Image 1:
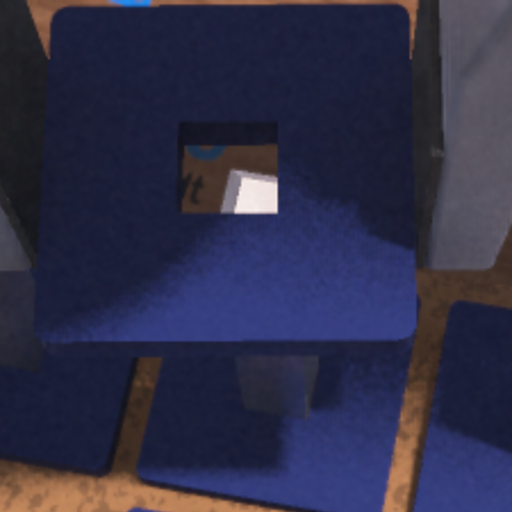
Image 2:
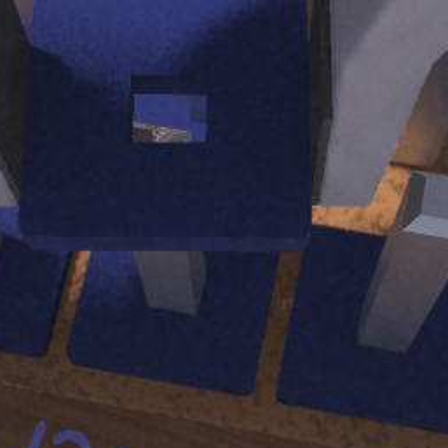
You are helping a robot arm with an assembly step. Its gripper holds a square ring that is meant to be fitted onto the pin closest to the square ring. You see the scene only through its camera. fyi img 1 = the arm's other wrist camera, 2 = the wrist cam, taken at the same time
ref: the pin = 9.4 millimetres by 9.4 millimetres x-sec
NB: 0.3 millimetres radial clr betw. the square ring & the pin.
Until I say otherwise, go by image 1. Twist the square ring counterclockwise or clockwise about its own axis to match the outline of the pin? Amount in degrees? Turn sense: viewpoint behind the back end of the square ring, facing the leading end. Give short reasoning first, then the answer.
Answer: Across its leading end, its midline runs from (52, 190) to (410, 187)
Matched to the pin, that would run from (57, 160) to (408, 218)
So it's rolled about 11° counterclockwise
Answer: clockwise, 11 degrees

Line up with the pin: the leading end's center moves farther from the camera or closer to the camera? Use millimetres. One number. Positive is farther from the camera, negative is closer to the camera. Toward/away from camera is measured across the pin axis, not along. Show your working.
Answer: Image 1: leading end at (231, 189), pin at (263, 205)
Image 2: leading end at (170, 126), pin at (150, 148)
Let g be the gap along the axis, d the offset away from image 1's camera, and s the offset to the right in image 1
s ≈ -3.1 mm
In image 1 it looks 1.9 mm out along the axis: 0.51 g + 0.86 d + 0.02 s = 1.9
In image 2 it looks 2.3 mm out along the axis: 0.52 g - 0.85 d + 0.06 s = 2.3
Solving: g = 4.3 mm, d = -0.3 mm
Answer: 0.3

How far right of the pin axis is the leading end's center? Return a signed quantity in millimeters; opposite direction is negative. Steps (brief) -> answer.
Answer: Leading end at (231, 189), pin at (263, 205)
Gap along the axis ≈ 4.4 mm
Pushed straight on, it lands at (234, 211)
Its miss has a component of 29.2 px left
Scale that way ≈ 9.4 px/mm
Offset = 29.2 / 9.4 = 3.1 mm
Answer: -3.1

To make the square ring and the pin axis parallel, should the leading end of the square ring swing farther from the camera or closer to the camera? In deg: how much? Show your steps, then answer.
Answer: Leading end at (231, 189)
10 mm back along its center line: (221, 133)
If it were straight, that would be at (222, 131)
The difference has a component of 1.8 px closer to the camera
At about 9.41 px/mm, that's 1.8 / 9.41 = 0.2 mm
Its back end leans asin(0.2 / 10) = 1° that way, so its leading end points farther from the camera
Answer: closer, 1 degree
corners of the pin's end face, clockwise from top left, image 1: (242, 177), (295, 186), (284, 234), (231, 225)
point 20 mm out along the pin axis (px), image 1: (251, 88)
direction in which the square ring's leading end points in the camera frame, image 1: [0.01, 0.22, 0.98]
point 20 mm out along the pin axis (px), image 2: (133, 57)
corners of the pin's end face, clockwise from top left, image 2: (135, 127), (175, 134), (166, 170), (126, 163)
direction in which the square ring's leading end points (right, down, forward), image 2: [-0.01, 0.26, 0.97]
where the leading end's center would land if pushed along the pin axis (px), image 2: (172, 144)
